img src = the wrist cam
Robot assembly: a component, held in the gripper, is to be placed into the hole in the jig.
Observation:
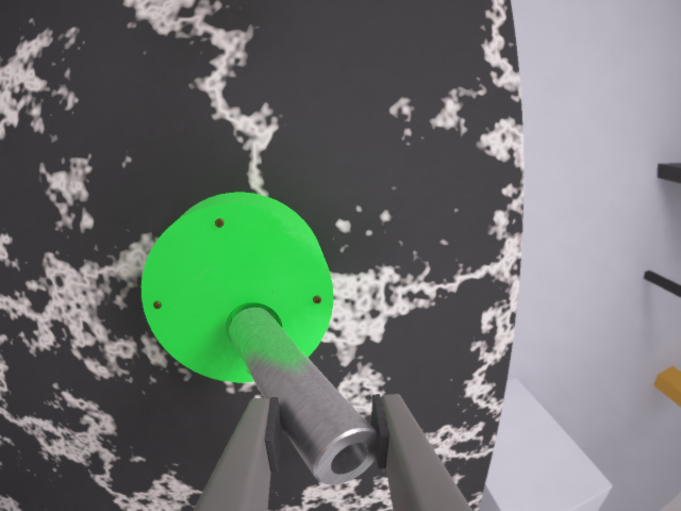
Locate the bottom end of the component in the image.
[252, 329]
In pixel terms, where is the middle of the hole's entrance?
[253, 328]
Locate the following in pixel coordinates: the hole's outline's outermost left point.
[229, 326]
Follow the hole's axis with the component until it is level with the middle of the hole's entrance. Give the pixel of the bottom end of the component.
[252, 323]
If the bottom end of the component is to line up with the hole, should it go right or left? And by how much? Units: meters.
0.0007 m right
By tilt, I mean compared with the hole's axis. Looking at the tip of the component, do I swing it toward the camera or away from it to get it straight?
Toward
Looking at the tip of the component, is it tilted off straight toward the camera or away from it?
Away
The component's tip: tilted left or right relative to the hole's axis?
left
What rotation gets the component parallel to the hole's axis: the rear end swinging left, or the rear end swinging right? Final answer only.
left
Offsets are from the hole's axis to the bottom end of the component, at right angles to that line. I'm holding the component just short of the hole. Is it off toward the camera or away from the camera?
It's off toward the camera.
